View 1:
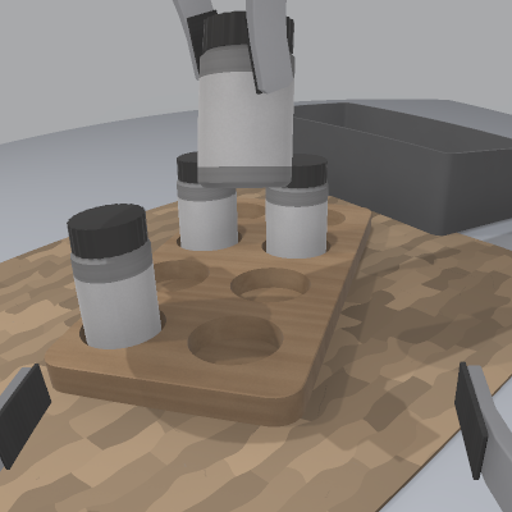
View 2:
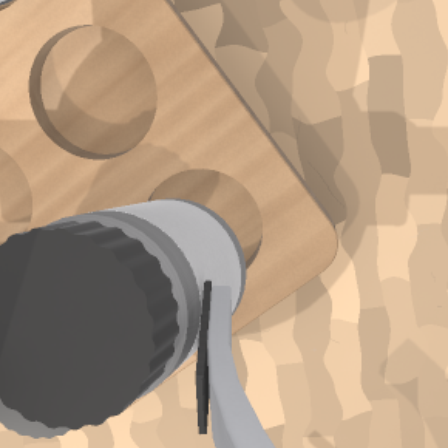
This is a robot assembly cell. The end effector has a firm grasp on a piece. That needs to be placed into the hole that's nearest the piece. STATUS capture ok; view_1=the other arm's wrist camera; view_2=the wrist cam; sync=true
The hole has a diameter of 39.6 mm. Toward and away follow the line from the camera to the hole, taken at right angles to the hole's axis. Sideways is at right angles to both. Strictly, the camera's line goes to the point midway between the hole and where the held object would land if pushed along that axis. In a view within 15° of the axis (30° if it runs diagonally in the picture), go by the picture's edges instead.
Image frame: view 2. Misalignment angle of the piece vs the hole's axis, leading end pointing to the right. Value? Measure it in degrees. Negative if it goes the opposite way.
13
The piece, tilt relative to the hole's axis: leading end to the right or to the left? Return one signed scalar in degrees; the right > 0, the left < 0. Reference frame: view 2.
13
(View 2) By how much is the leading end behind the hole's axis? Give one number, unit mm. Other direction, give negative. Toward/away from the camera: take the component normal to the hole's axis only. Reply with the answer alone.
-6
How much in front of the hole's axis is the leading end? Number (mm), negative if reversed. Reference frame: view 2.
6
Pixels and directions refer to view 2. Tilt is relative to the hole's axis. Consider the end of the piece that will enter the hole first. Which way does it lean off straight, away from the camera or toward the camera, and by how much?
Away from the camera, 4°
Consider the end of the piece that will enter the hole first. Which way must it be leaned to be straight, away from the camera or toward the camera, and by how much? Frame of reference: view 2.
Toward the camera, 4°
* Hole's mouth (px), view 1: (235, 338)
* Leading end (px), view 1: (244, 186)
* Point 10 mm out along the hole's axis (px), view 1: (233, 316)
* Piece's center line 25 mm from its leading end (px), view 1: (245, 118)
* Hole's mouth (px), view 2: (202, 229)
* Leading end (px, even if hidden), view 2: (178, 269)
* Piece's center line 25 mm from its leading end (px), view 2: (141, 288)
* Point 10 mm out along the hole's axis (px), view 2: (198, 237)
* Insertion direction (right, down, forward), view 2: [0.04, -0.36, 0.93]
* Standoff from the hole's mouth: 63 mm
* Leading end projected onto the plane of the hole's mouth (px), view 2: (204, 210)
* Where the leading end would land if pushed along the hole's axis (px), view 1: (249, 334)
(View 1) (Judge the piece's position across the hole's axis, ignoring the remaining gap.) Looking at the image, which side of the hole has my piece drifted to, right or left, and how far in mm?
Right, 6 mm
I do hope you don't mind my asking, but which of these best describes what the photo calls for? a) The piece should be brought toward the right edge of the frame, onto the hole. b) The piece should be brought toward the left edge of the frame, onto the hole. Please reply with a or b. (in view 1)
b
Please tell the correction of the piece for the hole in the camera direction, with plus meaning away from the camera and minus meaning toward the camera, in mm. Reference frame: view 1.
-3 mm
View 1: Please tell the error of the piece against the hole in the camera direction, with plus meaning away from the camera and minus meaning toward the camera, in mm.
+3 mm
